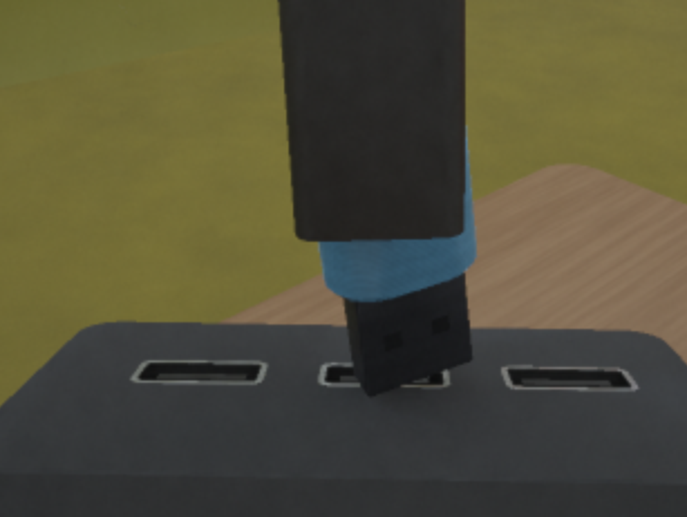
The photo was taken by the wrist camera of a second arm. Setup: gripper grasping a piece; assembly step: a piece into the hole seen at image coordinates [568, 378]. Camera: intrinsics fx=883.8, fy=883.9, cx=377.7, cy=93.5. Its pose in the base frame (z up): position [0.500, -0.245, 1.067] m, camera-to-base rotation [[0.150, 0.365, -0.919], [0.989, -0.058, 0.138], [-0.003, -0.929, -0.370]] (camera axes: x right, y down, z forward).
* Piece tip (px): (413, 368)
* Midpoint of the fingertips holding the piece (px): (379, 164)
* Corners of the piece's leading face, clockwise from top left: (353, 375), (455, 340), (474, 361), (368, 399)
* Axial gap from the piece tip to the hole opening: 1.7 mm
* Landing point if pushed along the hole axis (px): (413, 384)

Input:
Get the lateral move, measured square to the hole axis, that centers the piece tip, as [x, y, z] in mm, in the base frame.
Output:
[0.3, 16.9, -1.1]

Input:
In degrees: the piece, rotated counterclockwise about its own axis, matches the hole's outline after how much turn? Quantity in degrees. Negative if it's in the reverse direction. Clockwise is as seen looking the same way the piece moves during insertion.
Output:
-21.5

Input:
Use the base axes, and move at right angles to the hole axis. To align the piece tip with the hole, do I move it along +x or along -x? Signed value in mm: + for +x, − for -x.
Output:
0.3

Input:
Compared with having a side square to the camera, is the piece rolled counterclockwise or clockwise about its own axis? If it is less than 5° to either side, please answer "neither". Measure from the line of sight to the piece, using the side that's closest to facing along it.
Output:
Counterclockwise

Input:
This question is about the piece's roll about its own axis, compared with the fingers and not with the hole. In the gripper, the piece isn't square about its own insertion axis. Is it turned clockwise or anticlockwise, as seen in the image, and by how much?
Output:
anticlockwise, 21.8°

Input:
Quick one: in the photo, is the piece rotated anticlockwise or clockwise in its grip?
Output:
It's rotated anticlockwise in its grip.

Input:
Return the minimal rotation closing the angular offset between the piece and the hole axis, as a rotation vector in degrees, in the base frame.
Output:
[-9, -14, -2]

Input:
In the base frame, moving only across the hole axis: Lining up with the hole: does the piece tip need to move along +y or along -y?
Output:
+y

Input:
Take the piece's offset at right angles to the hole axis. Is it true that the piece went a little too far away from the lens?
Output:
No

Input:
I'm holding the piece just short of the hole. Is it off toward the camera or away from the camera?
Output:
It's off toward the camera.

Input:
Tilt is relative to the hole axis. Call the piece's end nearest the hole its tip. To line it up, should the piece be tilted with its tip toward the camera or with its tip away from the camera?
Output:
Tilt it 16.1° with its tip toward the camera.

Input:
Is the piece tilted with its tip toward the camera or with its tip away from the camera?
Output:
It's tilted 16.1° with its tip away from the camera.

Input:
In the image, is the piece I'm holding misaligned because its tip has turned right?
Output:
Yes
